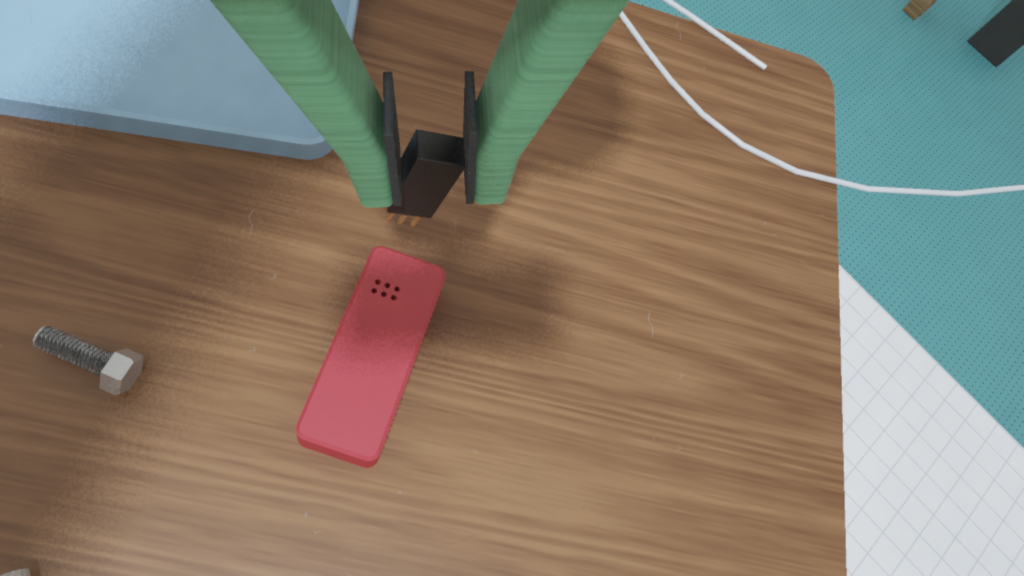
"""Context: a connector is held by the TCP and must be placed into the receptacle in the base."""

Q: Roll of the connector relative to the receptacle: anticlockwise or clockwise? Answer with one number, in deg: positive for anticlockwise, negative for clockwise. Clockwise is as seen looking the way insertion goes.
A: 20.7

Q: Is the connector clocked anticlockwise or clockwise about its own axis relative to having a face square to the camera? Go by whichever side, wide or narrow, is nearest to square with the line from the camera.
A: Anticlockwise

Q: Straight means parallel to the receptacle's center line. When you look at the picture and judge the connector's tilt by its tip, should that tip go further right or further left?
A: The tip should go further right.

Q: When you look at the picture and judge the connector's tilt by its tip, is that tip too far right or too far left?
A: The tip is too far left.

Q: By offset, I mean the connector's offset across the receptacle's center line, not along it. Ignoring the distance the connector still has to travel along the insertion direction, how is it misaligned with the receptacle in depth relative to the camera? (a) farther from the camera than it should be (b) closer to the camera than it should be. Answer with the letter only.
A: b

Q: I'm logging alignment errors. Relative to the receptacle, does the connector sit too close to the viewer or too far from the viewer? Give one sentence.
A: It sits too close to the viewer.

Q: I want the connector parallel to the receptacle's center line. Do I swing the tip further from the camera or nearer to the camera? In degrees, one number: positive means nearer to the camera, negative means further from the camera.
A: -1.6

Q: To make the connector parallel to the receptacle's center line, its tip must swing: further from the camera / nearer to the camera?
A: Further
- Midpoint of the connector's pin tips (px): (400, 216)
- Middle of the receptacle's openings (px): (385, 289)
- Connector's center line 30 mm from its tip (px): (435, 156)
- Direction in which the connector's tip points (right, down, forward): [-0.40, 0.38, 0.83]

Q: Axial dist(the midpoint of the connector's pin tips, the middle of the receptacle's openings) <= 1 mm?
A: No
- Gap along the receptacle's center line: 62.2 mm
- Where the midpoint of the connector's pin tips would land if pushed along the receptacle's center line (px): (384, 304)
